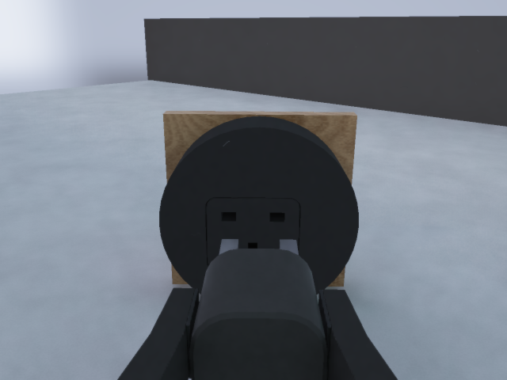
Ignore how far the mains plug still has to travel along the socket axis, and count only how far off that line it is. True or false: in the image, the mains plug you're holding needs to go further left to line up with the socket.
True
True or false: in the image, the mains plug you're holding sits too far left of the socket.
False
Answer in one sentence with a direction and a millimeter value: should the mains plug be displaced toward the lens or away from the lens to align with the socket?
It should be displaced 3.3 mm away from the lens.
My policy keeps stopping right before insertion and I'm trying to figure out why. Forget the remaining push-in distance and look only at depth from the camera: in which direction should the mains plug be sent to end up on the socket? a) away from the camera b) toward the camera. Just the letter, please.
a
